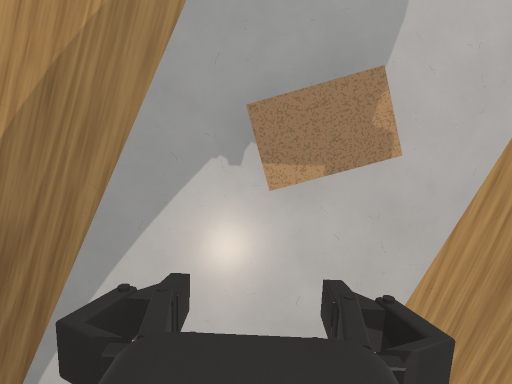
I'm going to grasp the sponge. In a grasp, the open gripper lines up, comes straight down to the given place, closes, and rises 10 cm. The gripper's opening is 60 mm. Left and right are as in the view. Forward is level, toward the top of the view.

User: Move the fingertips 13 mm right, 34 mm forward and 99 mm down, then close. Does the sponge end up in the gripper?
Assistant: No.

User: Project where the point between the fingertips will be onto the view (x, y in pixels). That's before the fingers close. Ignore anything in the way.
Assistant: (276, 186)

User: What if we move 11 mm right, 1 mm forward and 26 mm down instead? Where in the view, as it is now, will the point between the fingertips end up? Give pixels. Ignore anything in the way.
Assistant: (277, 269)

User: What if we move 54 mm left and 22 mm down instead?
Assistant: (154, 273)

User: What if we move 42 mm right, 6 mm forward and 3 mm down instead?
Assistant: (348, 281)

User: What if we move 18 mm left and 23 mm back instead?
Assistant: (216, 340)
